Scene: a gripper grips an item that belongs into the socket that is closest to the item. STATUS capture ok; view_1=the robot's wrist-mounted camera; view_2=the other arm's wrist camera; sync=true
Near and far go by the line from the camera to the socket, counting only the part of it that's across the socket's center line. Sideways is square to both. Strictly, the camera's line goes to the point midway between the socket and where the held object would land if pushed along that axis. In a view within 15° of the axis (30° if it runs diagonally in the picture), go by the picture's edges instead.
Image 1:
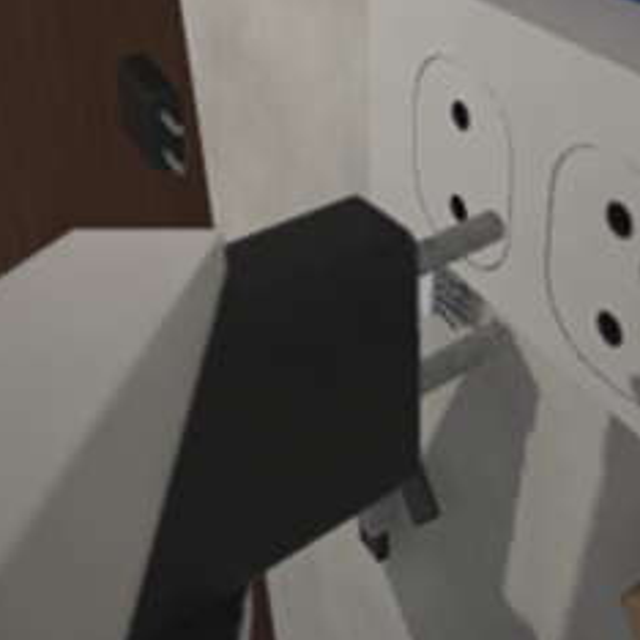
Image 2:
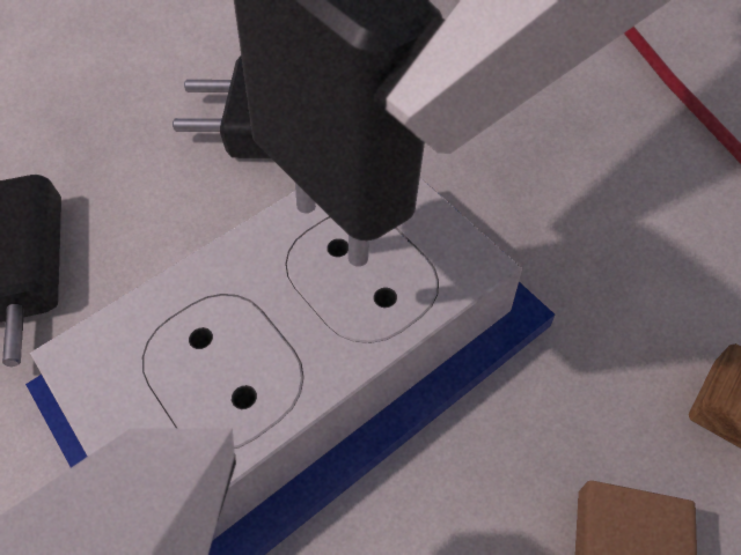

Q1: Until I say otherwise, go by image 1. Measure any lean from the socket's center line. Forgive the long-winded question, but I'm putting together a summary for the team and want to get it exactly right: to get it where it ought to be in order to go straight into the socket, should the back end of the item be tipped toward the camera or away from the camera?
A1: Away

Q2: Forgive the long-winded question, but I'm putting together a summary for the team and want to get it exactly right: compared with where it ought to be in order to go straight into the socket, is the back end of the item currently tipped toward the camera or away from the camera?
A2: Toward

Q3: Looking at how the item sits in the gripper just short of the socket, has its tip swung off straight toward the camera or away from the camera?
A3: Its tip has swung 4.1° away from the camera.

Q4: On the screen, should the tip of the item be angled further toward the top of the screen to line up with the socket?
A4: No

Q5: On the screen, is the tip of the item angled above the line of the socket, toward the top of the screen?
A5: Yes

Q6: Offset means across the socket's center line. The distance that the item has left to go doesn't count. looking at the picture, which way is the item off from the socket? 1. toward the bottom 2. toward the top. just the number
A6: 2

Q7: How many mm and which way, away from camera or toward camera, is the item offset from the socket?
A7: 2.0 mm away from the camera.

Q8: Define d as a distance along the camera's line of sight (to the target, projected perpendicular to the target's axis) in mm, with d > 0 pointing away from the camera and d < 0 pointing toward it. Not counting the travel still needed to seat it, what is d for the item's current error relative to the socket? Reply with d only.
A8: 2.0
